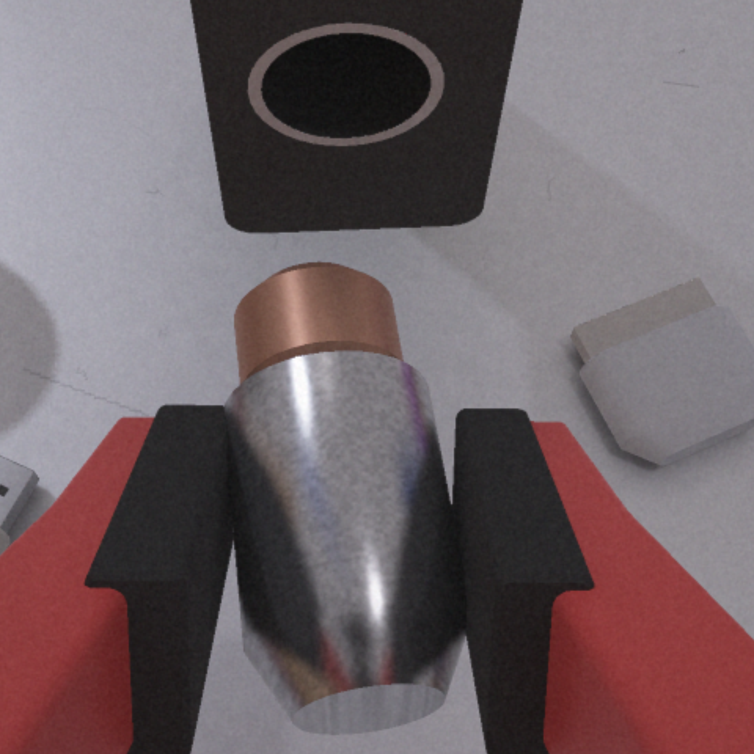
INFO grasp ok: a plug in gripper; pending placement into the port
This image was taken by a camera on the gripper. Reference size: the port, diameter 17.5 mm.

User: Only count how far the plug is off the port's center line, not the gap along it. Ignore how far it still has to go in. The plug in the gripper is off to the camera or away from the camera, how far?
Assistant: Away from the camera, 13.6 mm.

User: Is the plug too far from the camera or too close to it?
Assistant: Too far from the camera, by 13.6 mm.

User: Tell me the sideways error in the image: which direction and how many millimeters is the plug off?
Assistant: Left, 4.9 mm

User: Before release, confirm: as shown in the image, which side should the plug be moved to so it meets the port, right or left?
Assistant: Right

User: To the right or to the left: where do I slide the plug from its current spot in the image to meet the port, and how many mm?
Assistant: To the right, 4.9 mm

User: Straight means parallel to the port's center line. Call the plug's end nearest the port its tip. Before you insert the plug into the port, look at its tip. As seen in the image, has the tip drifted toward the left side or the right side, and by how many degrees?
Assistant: The left side, 4.5 degrees

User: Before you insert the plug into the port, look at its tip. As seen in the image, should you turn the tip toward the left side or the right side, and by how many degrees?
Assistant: The right side, 4.5 degrees

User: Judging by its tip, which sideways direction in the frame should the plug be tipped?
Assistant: Right

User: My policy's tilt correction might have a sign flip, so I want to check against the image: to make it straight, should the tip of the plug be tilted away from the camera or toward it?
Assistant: The tip should be tilted toward the camera.
